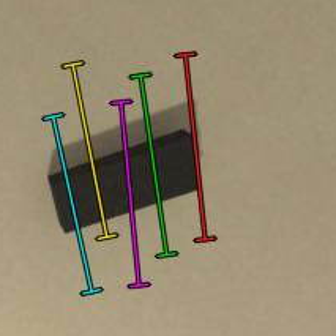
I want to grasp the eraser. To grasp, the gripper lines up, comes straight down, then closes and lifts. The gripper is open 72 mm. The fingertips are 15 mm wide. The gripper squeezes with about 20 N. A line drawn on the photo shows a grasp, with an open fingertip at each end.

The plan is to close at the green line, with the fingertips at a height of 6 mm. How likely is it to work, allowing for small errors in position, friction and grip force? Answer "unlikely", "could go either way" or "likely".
likely
